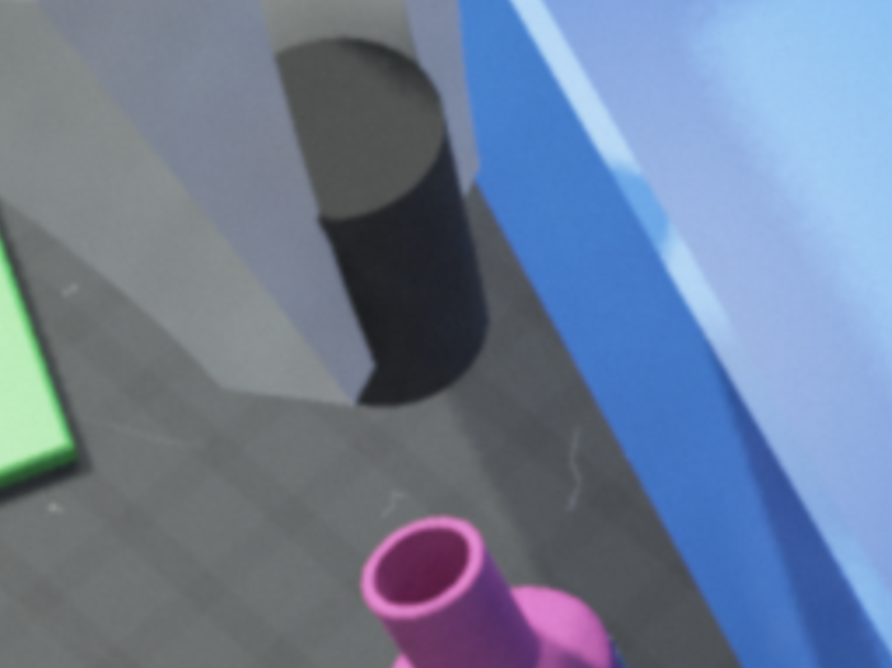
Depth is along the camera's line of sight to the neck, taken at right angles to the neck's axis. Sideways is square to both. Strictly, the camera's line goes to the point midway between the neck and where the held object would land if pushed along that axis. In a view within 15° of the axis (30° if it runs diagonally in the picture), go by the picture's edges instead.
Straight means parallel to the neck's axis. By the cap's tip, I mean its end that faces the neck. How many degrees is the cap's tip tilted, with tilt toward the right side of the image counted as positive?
-7°

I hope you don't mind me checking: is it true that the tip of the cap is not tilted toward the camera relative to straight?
Yes

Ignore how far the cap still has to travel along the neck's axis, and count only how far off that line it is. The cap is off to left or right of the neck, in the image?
Right

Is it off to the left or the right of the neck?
right
